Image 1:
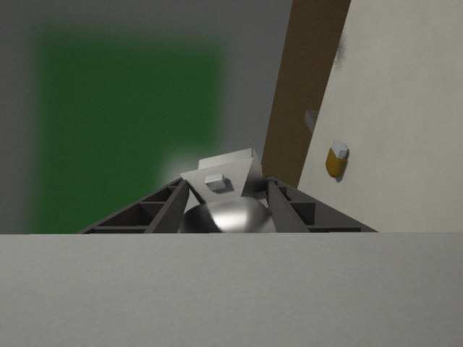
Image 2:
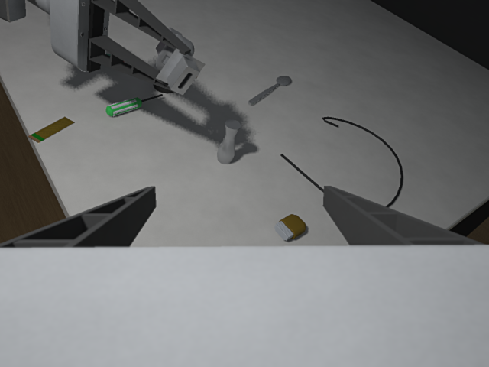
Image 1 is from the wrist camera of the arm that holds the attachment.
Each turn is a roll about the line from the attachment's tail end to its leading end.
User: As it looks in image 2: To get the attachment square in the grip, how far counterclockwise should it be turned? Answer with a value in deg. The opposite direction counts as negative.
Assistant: +21
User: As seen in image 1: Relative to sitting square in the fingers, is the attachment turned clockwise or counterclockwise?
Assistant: counterclockwise
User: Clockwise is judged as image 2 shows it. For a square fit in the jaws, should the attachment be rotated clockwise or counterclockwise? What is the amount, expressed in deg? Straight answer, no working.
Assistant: counterclockwise, 21 deg
